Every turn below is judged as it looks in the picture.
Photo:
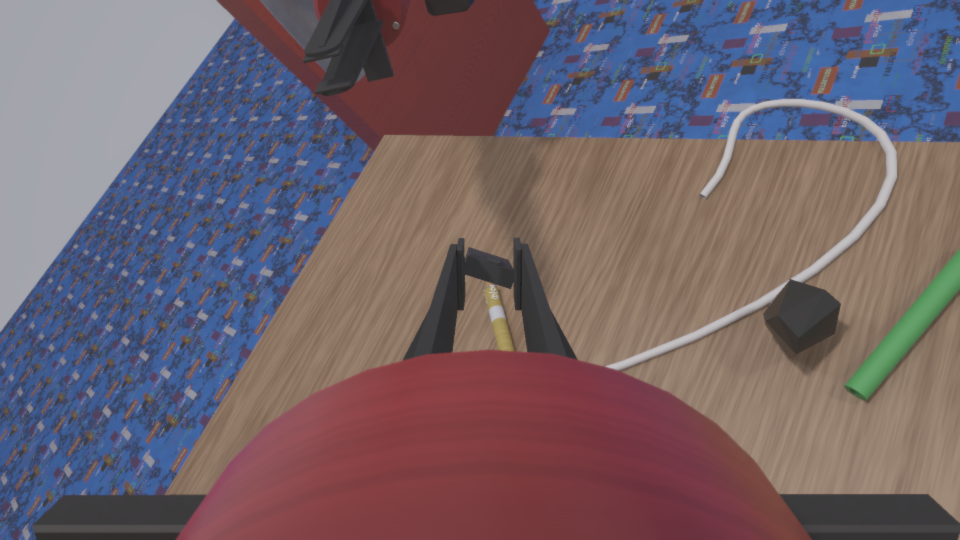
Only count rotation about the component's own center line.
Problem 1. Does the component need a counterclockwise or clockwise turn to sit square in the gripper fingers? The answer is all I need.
counterclockwise
